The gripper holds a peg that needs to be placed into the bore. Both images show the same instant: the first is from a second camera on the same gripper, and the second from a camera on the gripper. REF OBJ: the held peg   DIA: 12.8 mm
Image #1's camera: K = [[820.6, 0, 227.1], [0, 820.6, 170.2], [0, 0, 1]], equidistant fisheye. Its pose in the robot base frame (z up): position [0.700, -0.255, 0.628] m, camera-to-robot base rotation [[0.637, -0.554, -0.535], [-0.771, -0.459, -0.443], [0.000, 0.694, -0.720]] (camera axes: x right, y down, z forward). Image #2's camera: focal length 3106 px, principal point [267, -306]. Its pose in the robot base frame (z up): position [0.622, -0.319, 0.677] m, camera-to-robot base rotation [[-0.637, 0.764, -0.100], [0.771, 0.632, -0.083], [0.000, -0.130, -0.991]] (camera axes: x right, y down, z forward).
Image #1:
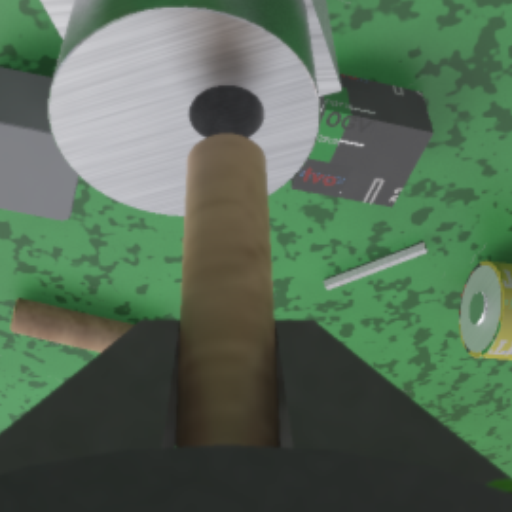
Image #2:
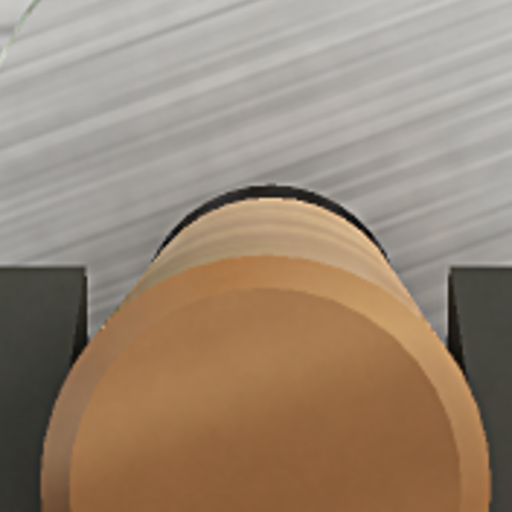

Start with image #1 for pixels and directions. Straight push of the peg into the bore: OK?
Yes. It's lined up and straight, so push it straight in.
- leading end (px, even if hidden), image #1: [226, 159]
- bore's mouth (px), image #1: [226, 114]
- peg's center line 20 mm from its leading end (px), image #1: [227, 254]
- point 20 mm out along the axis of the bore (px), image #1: [226, 198]
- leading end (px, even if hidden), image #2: [270, 337]
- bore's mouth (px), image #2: [270, 318]
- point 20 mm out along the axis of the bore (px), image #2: [271, 350]
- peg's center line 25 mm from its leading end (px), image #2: [269, 387]
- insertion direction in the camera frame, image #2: [0.00, 0.13, 0.99]
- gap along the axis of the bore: 0.0114 m
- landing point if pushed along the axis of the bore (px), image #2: [270, 320]
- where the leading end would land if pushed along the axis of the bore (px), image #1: [226, 114]

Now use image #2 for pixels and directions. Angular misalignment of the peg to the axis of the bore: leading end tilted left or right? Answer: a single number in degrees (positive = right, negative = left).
0
